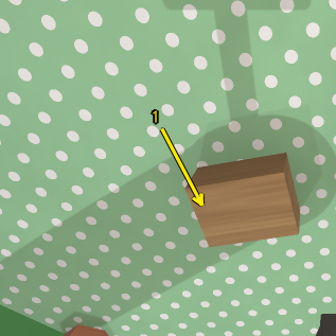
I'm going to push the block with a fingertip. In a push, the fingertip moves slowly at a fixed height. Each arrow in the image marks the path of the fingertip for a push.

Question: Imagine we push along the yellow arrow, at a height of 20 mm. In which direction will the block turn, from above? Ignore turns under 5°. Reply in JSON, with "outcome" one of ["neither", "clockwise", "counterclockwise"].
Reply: {"outcome": "counterclockwise"}

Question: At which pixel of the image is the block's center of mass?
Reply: [247, 200]

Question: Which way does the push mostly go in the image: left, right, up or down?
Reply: down
